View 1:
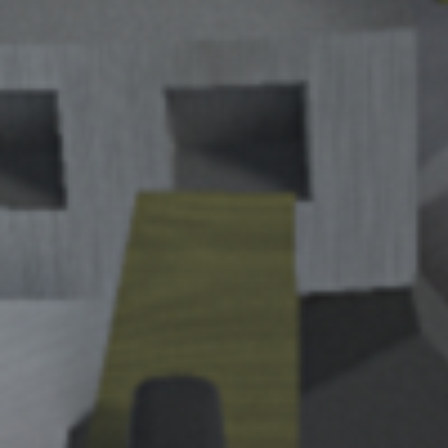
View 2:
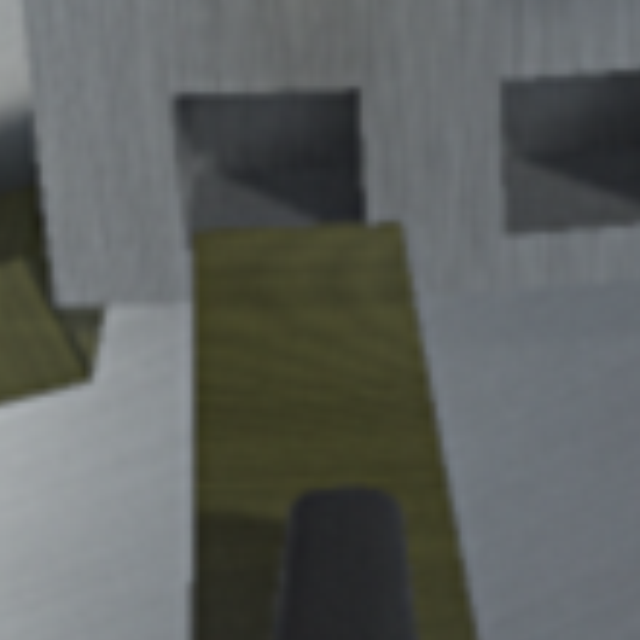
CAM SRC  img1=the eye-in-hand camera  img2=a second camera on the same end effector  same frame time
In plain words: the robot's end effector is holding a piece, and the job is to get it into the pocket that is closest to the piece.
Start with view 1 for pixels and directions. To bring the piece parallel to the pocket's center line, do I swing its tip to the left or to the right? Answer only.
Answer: Left

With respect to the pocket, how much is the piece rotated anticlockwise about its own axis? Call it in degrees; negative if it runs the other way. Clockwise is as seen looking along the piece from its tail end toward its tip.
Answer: -2

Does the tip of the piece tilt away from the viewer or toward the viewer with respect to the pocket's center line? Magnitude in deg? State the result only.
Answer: 1° away

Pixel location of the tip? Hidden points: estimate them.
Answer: (216, 251)

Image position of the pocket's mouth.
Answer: (239, 146)

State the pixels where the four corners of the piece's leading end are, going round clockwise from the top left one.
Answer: (144, 192), (288, 194), (286, 307), (147, 305)

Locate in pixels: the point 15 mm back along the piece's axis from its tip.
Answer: (209, 341)

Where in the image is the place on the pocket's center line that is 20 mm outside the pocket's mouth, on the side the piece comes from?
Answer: (244, 246)

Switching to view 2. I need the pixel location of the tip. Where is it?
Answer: (299, 303)

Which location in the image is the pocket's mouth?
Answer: (270, 172)

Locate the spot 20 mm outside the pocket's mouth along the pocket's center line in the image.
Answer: (264, 302)

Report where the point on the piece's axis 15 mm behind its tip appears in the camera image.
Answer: (310, 426)

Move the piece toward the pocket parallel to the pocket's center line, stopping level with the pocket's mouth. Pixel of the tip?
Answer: (301, 168)

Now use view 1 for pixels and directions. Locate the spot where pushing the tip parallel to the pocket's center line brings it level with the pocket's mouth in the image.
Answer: (215, 148)
